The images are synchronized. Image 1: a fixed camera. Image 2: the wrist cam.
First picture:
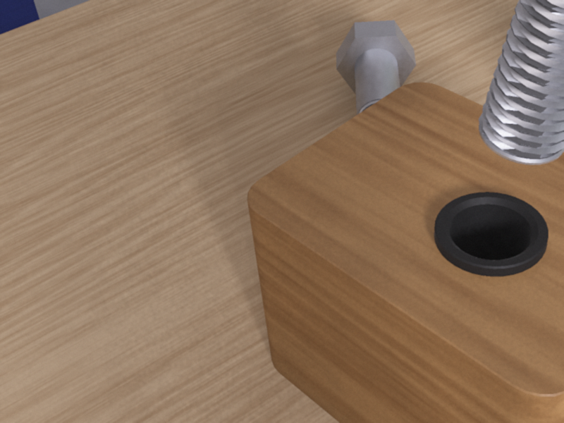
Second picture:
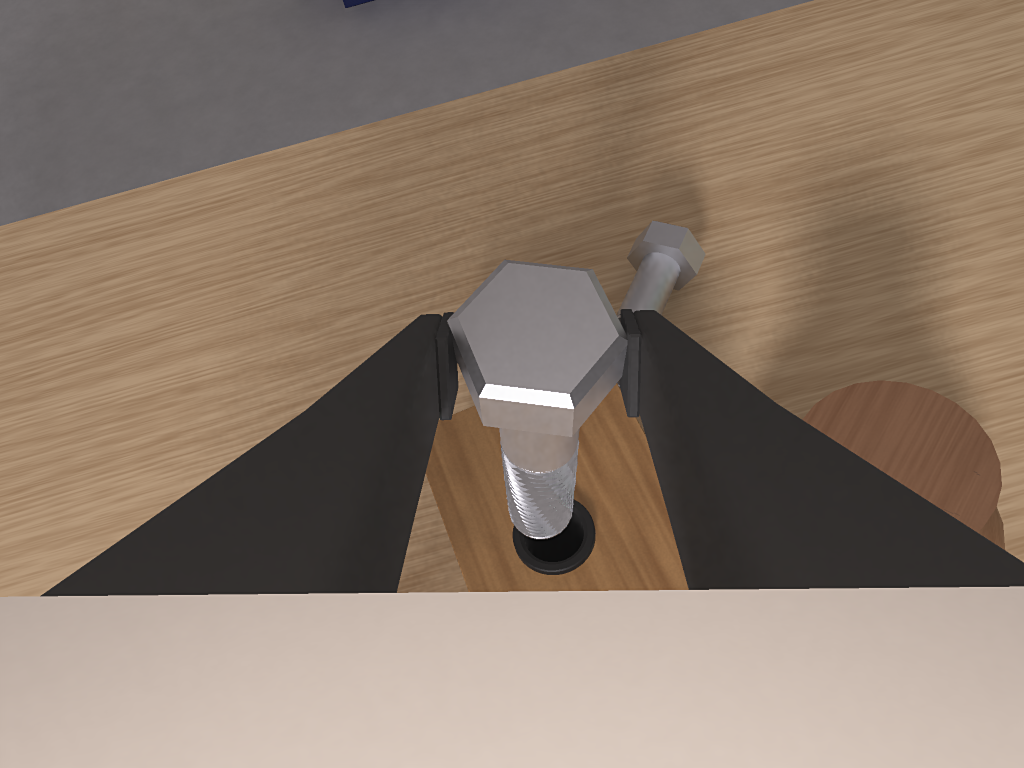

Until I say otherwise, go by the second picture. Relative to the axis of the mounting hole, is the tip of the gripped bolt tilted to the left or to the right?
left

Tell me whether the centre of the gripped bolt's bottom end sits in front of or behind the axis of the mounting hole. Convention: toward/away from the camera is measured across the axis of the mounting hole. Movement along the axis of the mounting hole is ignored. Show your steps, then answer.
The second picture: tip at [540, 508], mounting hole at [553, 532]
The first picture: tip at [521, 136], mounting hole at [490, 227]
Let g be the gap along the axis, d the offset away from the second picture's camera, and s the offset to the right in the second picture
s ≈ -1.9 mm
In the second picture it looks 7.7 mm out along the axis: 0.42 g + 0.91 d + 0.01 s = 7.7
In the first picture it looks 20.7 mm out along the axis: 0.73 g + 0.44 d + 0.52 s = 20.7
Solving: g = 34.1 mm, d = -7.2 mm
Final answer: in front

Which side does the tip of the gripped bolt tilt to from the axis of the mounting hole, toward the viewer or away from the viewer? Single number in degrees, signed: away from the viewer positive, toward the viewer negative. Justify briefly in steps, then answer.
Tip at [540, 508]
50 mm back along its center line: [539, 447]
If it were straight, that would be at [516, 425]
The difference has a component of 25.8 px toward the viewer
At about 3.34 px/mm, that's 25.8 / 3.34 = 7.7 mm
Its back end leans asin(7.7 / 50) = 9° that way, so its tip points away from the viewer
Final answer: 9
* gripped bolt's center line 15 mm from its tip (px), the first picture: [541, 82]
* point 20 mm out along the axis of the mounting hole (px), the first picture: [497, 166]
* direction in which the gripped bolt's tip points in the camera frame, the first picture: [-0.07, 0.68, 0.73]
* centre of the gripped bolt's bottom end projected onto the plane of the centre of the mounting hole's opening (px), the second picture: [553, 552]
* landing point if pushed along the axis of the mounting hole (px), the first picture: [507, 246]
